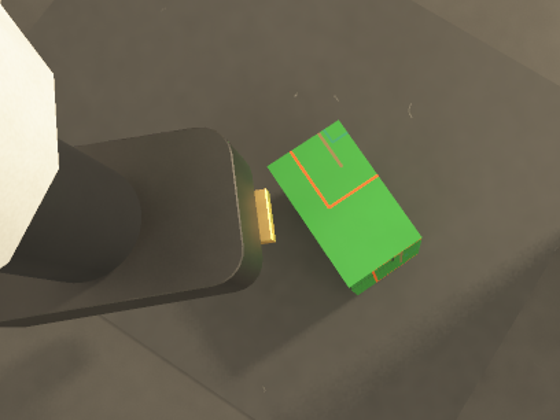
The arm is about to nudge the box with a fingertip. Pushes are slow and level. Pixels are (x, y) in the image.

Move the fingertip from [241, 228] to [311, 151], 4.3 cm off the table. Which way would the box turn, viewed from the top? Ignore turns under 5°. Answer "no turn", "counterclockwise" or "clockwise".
clockwise
